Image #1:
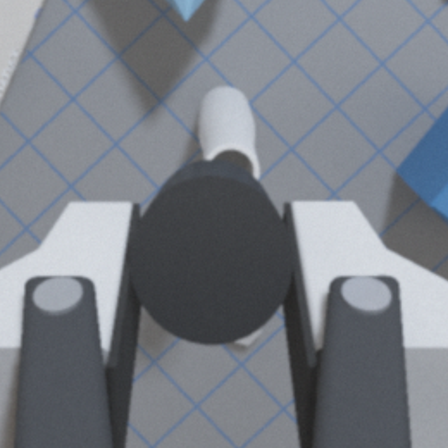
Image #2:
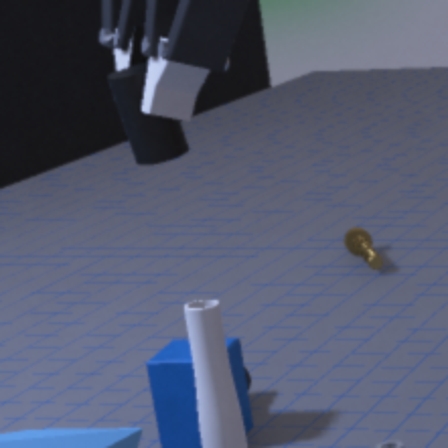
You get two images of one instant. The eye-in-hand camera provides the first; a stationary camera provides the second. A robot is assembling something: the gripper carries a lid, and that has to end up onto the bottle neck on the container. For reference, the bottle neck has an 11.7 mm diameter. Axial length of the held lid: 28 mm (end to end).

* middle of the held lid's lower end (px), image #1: (212,220)
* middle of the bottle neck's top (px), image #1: (231,172)
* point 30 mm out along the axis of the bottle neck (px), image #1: (235,217)
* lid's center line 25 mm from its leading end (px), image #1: (211,254)
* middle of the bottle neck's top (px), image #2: (201,304)
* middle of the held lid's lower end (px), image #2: (163,156)
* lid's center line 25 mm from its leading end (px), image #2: (137,78)
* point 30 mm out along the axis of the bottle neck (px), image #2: (187,215)
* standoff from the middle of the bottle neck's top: 50.3 mm
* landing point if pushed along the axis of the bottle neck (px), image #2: (189,310)
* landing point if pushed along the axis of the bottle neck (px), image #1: (212,144)
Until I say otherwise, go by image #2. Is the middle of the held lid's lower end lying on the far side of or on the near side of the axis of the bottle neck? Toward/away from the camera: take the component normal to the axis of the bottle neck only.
near side
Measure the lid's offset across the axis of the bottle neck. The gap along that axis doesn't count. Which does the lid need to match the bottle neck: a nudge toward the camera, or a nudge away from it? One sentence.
It needs a nudge away from the camera.
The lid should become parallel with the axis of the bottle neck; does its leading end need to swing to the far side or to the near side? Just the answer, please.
near side
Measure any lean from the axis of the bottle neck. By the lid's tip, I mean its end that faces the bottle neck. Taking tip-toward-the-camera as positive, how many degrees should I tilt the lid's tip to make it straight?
3 degrees
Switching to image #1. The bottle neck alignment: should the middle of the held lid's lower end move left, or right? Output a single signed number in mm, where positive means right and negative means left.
3.9
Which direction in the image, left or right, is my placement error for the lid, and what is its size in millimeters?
Left, 3.9 mm
